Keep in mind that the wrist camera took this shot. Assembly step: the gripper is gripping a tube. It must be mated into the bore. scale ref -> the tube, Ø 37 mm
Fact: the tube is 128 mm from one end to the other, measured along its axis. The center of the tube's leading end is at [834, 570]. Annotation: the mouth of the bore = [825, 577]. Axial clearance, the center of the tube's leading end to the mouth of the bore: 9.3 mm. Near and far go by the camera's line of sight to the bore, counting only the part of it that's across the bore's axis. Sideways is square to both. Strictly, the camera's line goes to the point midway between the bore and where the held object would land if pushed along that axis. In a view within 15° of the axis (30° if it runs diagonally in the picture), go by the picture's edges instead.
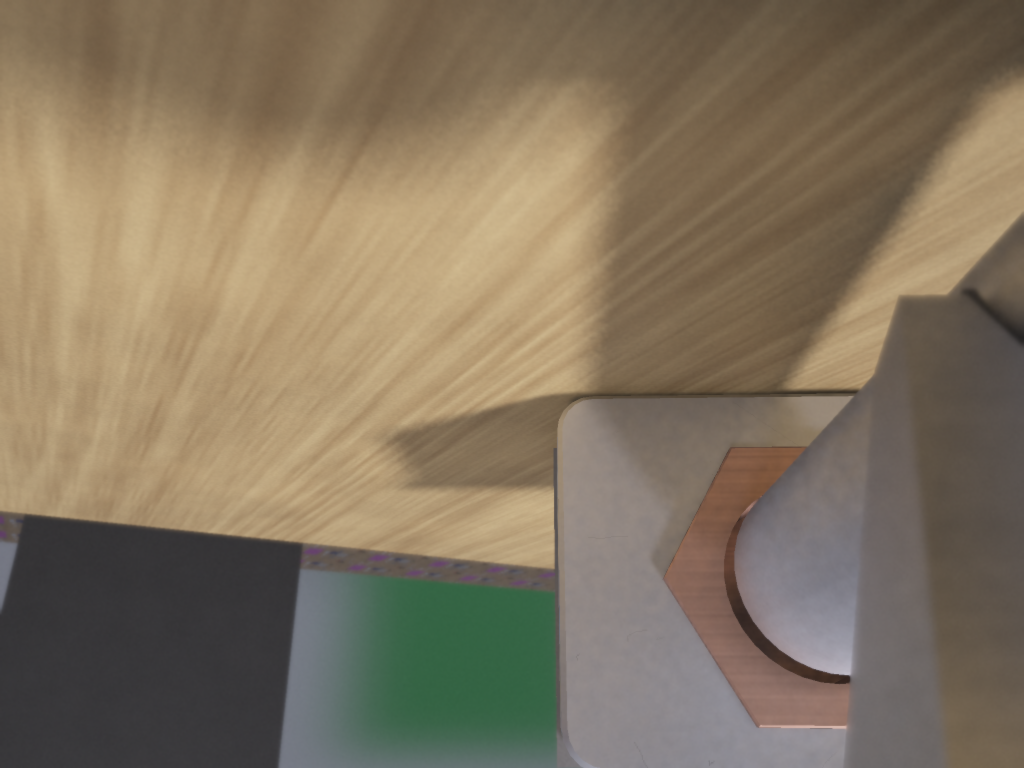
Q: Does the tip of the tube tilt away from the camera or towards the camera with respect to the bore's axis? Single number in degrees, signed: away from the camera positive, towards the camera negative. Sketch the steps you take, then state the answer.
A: If it were straight, the tube would be seen about 21° from end-on
It's seen about 21° from end-on
Its back end leans 21 - 21 = 0°
Answer: 0

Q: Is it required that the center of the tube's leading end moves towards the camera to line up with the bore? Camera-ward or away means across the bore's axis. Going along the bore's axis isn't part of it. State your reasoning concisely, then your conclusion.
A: Tip at [834, 570], bore at [825, 577]
Gap along the axis ≈ 9.3 mm
Pushed straight in, it lands at [819, 578]
Its miss has a component of 4.7 px towards the camera
Scale that way ≈ 4.86 px/mm
Offset = 4.7 / 4.86 = 1.0 mm
Answer: No

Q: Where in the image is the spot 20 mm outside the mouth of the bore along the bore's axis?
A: [860, 559]

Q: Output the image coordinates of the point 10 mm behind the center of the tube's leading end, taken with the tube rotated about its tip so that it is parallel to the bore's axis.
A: [853, 560]
